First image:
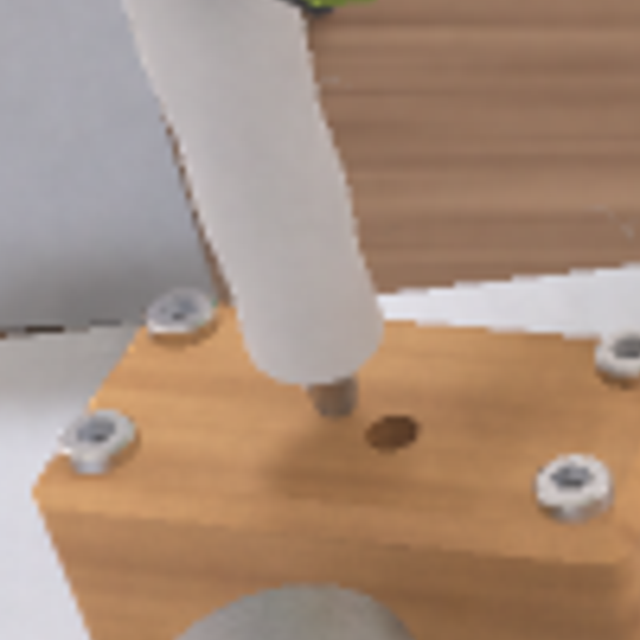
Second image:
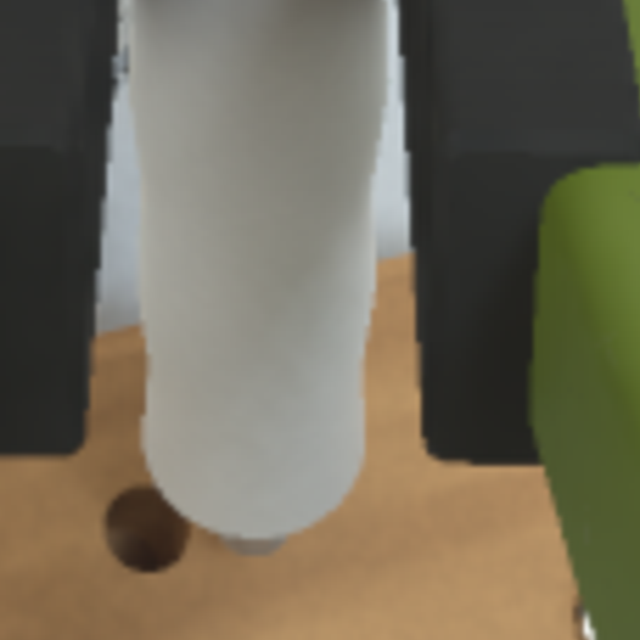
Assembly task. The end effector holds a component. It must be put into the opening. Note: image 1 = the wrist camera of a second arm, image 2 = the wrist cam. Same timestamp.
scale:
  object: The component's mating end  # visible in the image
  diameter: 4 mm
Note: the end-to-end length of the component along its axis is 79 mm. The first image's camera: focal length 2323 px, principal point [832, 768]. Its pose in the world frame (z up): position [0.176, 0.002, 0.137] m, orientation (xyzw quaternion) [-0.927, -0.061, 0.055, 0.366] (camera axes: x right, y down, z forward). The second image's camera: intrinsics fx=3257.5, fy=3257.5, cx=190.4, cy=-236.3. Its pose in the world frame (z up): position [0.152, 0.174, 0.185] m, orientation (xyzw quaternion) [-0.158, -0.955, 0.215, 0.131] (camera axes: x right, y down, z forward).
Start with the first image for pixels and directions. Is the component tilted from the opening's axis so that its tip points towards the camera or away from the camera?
away
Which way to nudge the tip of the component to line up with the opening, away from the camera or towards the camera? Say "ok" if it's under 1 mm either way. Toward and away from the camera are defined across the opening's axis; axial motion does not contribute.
towards
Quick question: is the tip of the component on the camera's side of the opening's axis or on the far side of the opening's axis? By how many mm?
far side, 3.8 mm
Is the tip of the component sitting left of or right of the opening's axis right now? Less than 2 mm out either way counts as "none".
left
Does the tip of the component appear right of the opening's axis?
no
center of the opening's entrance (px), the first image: [392, 432]
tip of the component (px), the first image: [336, 399]
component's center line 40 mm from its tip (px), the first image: [223, 43]
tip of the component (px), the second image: [253, 522]
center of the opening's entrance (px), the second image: [146, 528]
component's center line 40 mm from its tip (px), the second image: [258, 85]
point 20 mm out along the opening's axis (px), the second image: [220, 422]
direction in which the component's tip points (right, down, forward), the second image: [0.01, 0.64, 0.77]
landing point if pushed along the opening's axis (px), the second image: [246, 531]
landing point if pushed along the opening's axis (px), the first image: [341, 416]
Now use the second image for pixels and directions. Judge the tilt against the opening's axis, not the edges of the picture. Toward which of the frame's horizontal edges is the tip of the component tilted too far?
Toward the bottom edge
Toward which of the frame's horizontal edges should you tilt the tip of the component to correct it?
Toward the top edge
